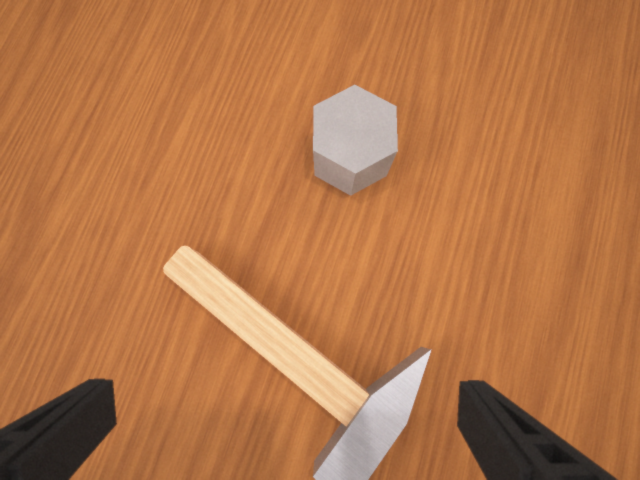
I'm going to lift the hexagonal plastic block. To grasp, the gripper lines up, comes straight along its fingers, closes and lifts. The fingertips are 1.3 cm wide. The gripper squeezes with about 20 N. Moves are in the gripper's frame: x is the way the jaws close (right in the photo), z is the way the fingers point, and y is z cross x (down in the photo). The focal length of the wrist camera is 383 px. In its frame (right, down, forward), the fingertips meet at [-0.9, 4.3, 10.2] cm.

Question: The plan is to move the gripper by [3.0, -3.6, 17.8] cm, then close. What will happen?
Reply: The fingers miss it, and close on air.

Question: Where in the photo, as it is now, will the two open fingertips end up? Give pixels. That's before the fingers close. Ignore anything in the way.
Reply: [287, 214] and [415, 214]

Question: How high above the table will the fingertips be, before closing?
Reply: 0.9 cm
